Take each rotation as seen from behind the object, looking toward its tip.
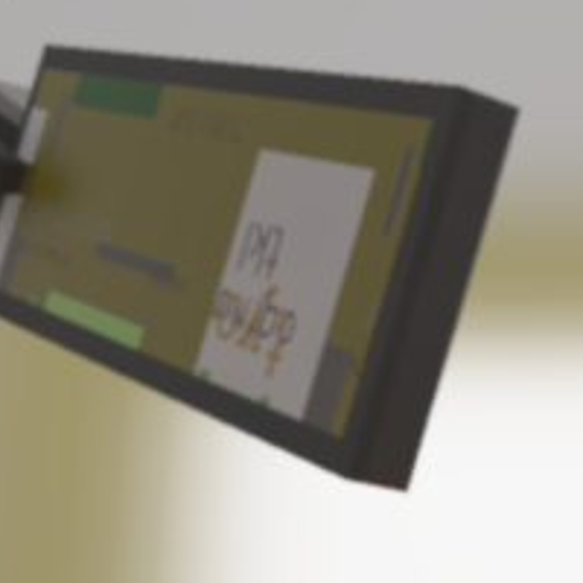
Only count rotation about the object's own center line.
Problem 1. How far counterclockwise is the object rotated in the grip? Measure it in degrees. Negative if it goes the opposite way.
3.5

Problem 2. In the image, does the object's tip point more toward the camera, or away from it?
Toward
